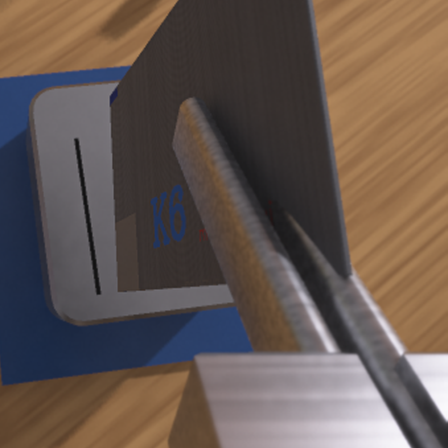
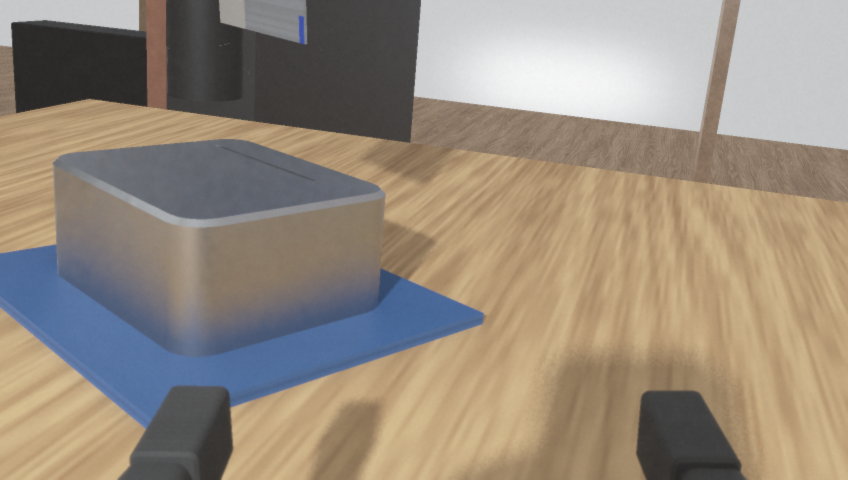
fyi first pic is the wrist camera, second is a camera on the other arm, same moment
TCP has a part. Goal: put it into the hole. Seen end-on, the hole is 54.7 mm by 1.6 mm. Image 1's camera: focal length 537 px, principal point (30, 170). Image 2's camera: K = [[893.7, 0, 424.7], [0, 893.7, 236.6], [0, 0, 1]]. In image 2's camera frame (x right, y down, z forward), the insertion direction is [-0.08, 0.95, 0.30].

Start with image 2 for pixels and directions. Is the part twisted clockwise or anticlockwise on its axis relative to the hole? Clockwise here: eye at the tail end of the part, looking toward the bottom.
Clockwise
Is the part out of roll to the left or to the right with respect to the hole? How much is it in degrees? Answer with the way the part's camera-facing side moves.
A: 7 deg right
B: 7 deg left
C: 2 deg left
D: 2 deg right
B
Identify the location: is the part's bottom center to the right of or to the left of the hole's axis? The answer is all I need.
Left
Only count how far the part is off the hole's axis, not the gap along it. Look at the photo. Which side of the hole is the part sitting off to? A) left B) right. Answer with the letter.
A
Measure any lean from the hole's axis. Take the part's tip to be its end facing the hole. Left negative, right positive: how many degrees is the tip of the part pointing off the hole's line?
4°
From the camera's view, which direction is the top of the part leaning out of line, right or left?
Left
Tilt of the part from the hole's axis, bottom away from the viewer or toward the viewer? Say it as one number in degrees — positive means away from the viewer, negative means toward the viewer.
3
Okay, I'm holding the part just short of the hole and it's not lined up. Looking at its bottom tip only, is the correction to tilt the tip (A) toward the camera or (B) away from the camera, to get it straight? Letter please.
A
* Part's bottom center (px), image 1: (114, 190)
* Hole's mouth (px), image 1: (87, 213)
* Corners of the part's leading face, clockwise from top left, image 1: (109, 101), (112, 101), (120, 286), (117, 286)
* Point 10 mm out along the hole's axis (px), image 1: (91, 209)
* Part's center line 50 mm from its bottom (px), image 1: (190, 134)
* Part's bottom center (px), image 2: (260, 32)
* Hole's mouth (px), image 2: (262, 161)
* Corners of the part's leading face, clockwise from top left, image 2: (222, 23), (224, 23), (304, 43), (302, 44)
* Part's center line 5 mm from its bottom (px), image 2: (260, 16)
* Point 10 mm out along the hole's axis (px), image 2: (262, 131)
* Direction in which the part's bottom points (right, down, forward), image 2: [-0.02, 0.93, 0.35]
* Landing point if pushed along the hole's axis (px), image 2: (257, 162)
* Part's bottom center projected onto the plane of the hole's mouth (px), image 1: (92, 213)
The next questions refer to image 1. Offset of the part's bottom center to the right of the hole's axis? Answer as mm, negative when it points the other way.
1.8
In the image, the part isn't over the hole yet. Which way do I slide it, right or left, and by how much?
Left, 1.8 mm
